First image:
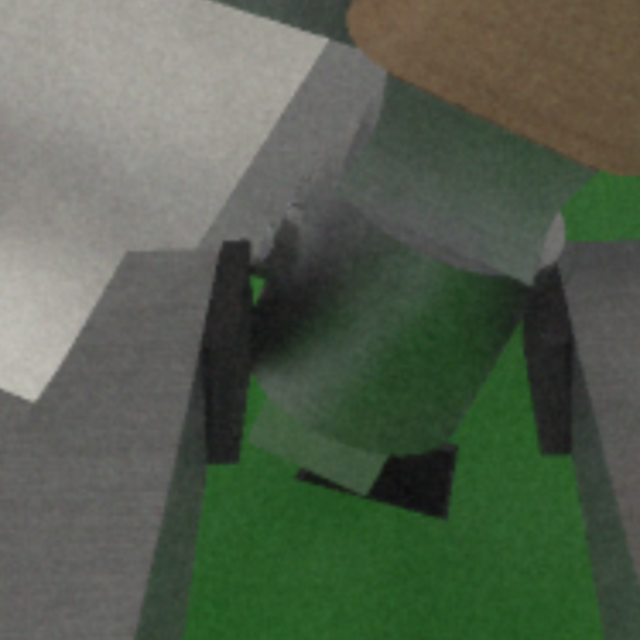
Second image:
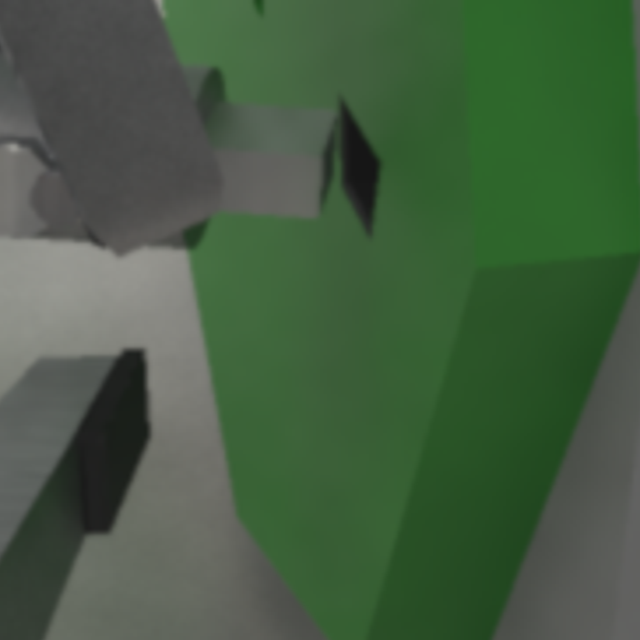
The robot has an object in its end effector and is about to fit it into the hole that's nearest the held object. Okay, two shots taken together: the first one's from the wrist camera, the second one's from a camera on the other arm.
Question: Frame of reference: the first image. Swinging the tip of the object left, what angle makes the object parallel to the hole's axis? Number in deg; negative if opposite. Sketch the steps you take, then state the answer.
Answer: Tip at [314, 444]
30 mm back along its center line: [478, 133]
If it were straight, that would be at [298, 72]
The difference has a component of 176.6 px right
At about 17.66 px/mm, that's 176.6 / 17.66 = 10.0 mm
Its back end leans asin(10.0 / 30) = 19° that way, so its tip points left
Final answer: -19
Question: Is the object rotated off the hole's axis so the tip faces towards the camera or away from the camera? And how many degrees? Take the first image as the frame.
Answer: 7 deg away
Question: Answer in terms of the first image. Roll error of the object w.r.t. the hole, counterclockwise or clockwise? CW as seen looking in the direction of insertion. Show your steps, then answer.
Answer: Across its tip, its midline runs from [256, 417] to [373, 471]
Matched to the hole, that would run from [258, 413] to [371, 475]
So it's rolled about 5° counterclockwise
Final answer: Counterclockwise
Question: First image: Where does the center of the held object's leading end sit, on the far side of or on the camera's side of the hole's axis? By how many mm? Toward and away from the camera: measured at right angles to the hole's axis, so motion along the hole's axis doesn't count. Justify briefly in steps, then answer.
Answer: The first image: tip at [314, 444], hole at [385, 464]
The second image: tip at [328, 165], hole at [357, 170]
Let g be the gap along the axis, d the offset away from the first image's camera, and s the offset to the right in the first image
s ≈ -4.5 mm
In the first image it looks 1.3 mm out along the axis: 0.67 g + 0.74 d + 0.02 s = 1.3
In the second image it looks 1.8 mm out along the axis: 0.97 g + 0.02 d + 0.24 s = 1.8
Solving: g = 3.0 mm, d = -0.8 mm
Final answer: 0.8 mm to the camera's side
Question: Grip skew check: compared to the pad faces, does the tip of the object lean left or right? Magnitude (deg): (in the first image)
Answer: 20 deg left
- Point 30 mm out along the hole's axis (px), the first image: [378, 102]
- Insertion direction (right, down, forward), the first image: [0.00, 0.85, 0.52]
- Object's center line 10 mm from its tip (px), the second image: [167, 153]
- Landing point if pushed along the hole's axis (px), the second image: [374, 162]
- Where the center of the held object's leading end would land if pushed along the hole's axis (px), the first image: [316, 476]
